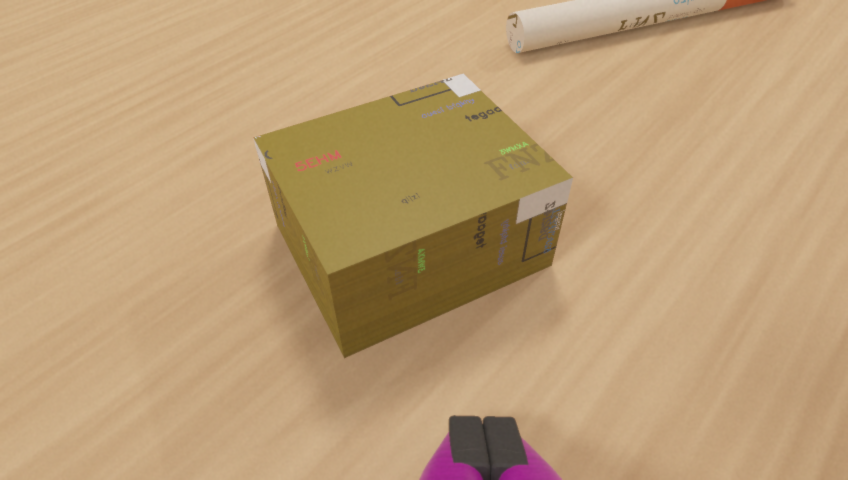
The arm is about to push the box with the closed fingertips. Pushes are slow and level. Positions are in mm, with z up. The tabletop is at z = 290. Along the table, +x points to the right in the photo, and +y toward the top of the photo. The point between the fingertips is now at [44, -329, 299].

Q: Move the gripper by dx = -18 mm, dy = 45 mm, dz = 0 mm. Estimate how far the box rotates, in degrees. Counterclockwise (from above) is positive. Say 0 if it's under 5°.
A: -13

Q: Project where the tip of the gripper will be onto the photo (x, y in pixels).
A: [400, 275]

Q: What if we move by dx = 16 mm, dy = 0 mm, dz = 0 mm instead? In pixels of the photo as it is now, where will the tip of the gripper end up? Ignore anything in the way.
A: [555, 443]
